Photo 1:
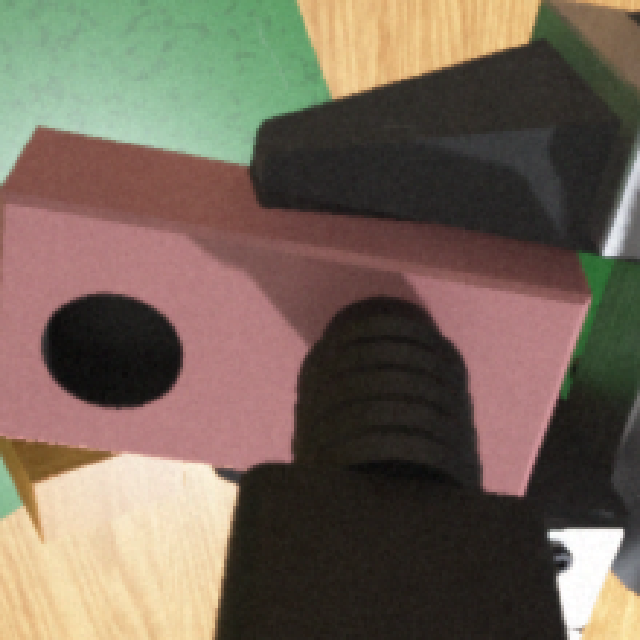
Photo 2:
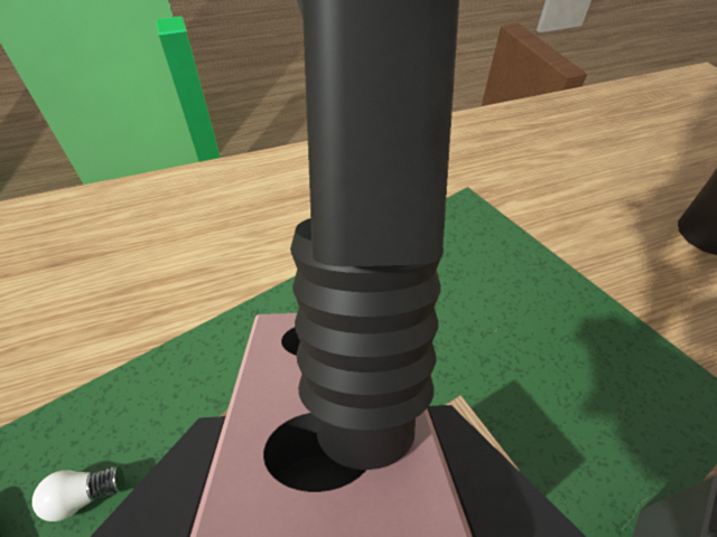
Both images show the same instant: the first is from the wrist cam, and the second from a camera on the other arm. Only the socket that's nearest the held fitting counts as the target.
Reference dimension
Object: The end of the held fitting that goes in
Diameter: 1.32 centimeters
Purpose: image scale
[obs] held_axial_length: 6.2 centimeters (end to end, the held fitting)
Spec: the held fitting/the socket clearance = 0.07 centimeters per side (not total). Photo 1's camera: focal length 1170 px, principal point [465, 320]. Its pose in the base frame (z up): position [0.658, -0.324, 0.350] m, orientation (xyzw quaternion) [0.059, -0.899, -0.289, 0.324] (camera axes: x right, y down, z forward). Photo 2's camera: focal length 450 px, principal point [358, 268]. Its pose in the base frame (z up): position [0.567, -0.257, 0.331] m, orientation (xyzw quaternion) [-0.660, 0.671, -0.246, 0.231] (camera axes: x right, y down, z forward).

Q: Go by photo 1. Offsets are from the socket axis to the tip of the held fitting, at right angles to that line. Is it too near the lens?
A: Yes

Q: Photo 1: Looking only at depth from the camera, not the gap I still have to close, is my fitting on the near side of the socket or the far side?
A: It's on the near side.

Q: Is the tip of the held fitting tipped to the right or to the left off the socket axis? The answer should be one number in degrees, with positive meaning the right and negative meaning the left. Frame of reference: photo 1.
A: 0

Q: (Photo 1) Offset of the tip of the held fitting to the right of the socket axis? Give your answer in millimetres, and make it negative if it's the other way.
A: 0
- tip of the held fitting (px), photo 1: [382, 346]
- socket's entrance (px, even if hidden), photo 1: [385, 395]
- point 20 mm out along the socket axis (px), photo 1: [390, 517]
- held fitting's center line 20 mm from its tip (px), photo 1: [385, 465]
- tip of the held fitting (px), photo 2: [365, 434]
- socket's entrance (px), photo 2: [319, 447]
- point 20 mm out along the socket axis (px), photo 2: [314, 309]
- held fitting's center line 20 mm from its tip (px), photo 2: [366, 300]
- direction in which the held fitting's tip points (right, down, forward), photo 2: [0.00, 0.94, 0.35]
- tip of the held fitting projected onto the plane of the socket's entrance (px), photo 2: [365, 435]
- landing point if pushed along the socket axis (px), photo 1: [382, 345]

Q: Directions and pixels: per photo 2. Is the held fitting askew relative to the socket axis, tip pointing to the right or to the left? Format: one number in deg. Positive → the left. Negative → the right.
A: 0
